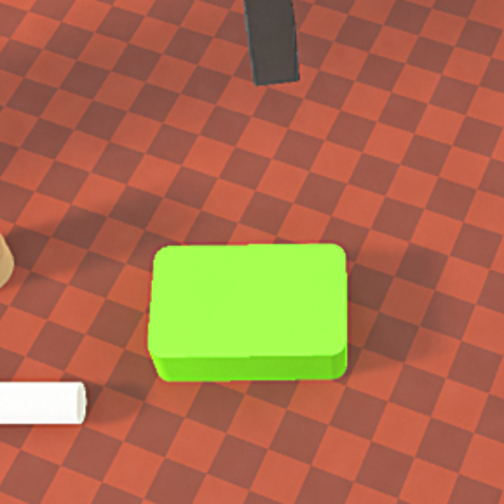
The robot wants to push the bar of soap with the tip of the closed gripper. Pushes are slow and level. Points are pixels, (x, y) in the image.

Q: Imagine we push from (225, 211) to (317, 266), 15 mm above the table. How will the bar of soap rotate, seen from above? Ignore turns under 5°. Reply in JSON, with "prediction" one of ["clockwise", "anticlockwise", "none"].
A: {"prediction": "clockwise"}
